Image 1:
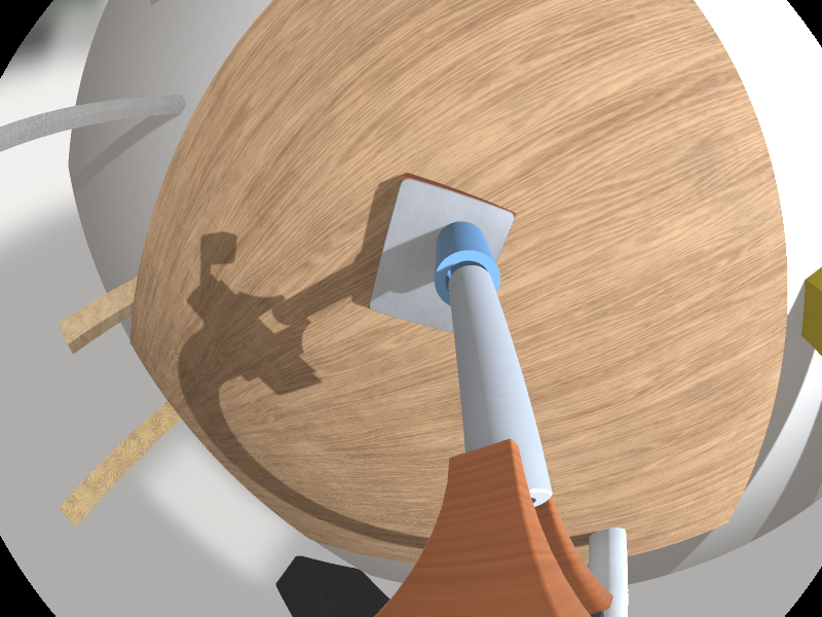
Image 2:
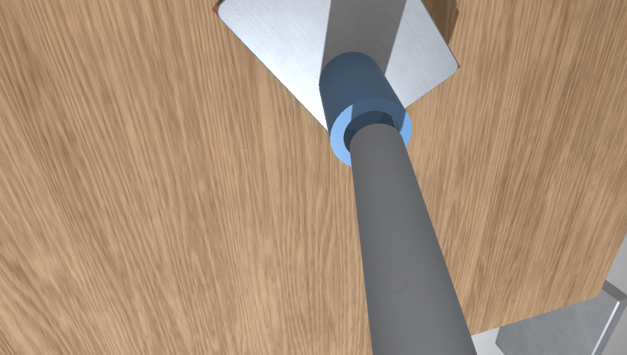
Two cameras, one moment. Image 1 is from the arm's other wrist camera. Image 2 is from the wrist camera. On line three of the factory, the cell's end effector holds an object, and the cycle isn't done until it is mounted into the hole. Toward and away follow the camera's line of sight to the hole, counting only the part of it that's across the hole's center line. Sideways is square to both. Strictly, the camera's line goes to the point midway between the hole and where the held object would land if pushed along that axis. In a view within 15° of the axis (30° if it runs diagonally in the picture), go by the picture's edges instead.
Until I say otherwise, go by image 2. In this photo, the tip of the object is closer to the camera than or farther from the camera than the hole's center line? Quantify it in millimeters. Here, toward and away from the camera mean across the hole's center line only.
farther, 1.9 mm

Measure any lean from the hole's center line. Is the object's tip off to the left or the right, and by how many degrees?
The right, 5°

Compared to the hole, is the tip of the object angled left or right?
Right.

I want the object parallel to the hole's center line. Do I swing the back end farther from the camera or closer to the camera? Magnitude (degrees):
farther, 3°
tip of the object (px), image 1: (470, 284)
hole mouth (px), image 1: (467, 281)
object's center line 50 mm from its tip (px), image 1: (484, 350)
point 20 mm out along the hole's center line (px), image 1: (470, 299)
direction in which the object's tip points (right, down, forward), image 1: [0.01, -0.60, 0.80]
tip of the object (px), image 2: (376, 147)
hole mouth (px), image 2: (371, 135)
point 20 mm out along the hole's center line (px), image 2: (380, 160)
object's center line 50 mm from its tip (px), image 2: (394, 227)
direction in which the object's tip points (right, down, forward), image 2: [0.01, -0.60, 0.80]
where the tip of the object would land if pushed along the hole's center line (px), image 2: (373, 138)
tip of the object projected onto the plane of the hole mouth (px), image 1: (469, 278)

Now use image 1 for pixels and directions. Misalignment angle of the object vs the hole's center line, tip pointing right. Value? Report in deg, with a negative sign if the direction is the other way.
-1
